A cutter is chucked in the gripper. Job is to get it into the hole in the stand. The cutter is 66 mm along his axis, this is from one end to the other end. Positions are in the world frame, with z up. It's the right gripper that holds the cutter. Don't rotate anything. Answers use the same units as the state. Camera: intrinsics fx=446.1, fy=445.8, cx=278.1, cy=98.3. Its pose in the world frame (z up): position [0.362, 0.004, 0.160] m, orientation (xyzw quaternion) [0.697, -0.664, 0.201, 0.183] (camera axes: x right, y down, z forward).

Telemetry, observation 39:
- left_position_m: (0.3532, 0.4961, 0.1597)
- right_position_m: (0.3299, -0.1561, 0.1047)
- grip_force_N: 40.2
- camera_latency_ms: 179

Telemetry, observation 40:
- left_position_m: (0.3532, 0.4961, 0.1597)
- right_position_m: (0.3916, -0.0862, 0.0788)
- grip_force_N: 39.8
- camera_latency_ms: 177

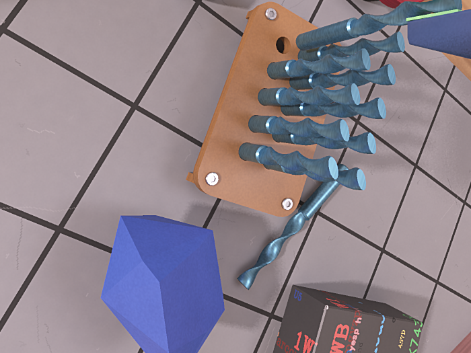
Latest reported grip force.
39.8 N
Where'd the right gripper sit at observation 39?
(0.3299, -0.1561, 0.1047)
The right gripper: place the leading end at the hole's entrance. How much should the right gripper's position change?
(-0.0003, 0.0024, -0.0090)
